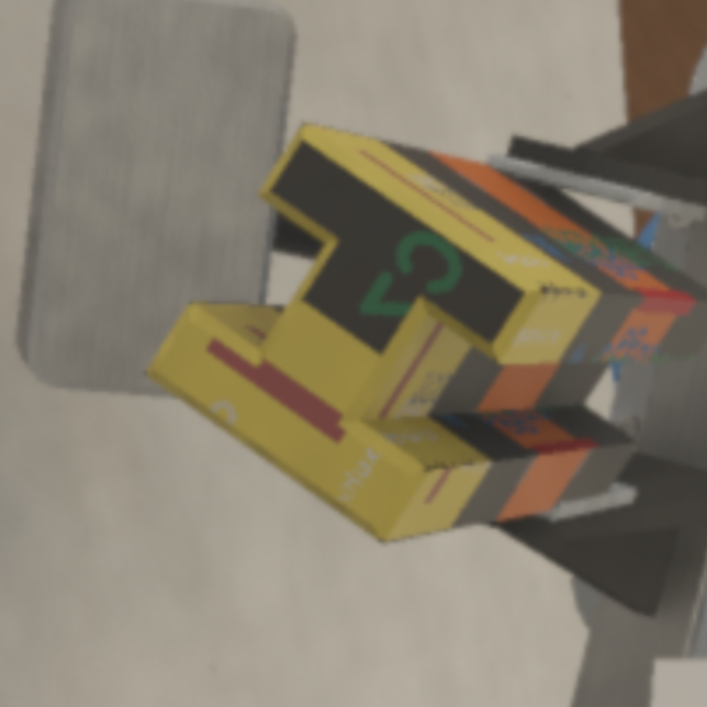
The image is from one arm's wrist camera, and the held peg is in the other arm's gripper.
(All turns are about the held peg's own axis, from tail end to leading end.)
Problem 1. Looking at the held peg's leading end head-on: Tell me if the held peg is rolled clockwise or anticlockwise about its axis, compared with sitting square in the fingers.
clockwise
